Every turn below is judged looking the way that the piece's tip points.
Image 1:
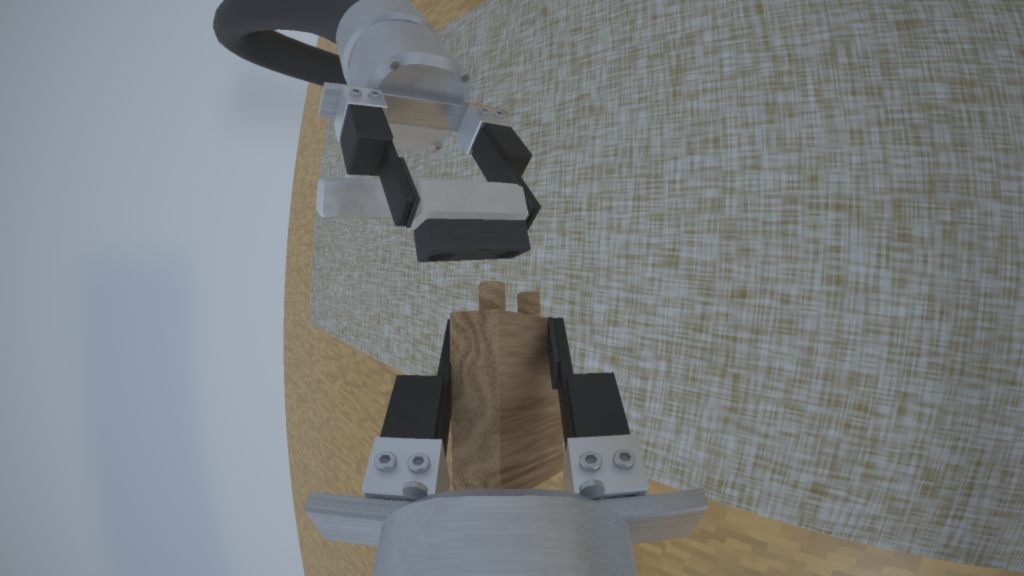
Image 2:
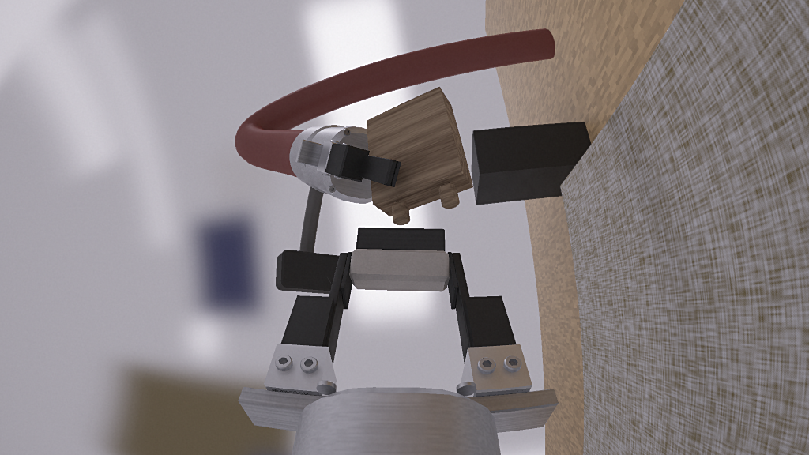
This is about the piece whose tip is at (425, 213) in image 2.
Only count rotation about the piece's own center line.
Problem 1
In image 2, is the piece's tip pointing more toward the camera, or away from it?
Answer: toward

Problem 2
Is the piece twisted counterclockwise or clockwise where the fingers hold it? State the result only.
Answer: counterclockwise
